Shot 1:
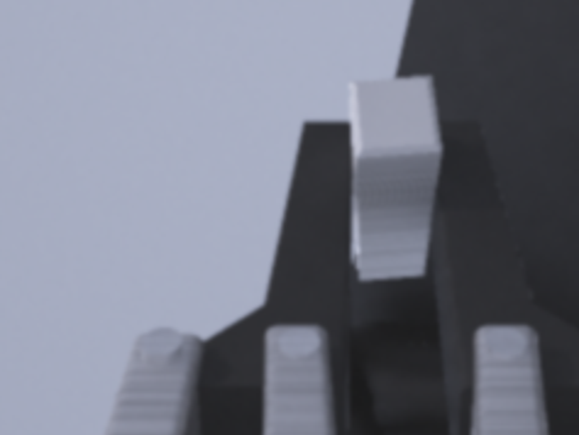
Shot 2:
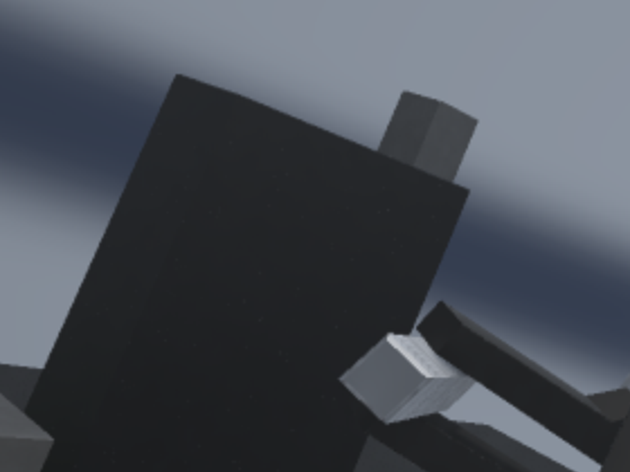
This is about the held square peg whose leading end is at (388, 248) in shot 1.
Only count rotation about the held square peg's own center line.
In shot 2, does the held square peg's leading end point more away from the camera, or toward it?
toward

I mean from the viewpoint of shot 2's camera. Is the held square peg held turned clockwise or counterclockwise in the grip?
clockwise
